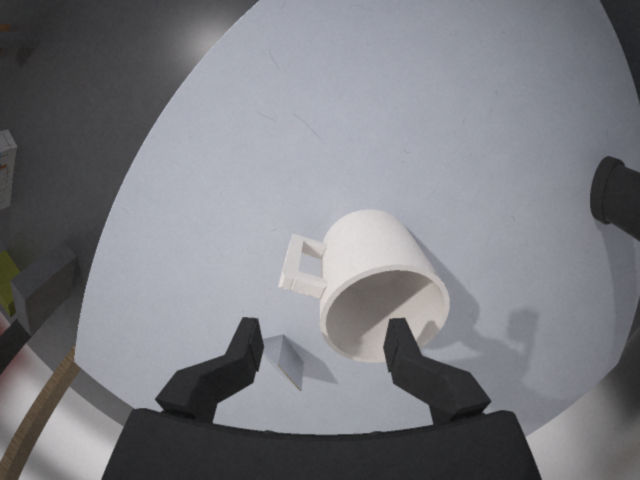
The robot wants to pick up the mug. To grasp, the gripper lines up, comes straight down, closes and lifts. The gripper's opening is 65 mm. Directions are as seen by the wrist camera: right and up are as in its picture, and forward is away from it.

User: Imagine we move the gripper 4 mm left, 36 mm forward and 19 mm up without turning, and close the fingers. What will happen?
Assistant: It's held firmly, and lifts cleanly.

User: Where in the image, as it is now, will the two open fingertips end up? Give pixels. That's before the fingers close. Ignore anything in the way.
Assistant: [266, 285] and [367, 286]

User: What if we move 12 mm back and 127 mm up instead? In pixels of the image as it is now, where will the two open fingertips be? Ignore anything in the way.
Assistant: [260, 87] and [387, 87]

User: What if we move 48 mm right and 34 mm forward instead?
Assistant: [346, 315] and [439, 311]

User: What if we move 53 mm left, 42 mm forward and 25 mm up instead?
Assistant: [201, 273] and [291, 276]

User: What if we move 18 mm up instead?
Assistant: [259, 300] and [387, 301]
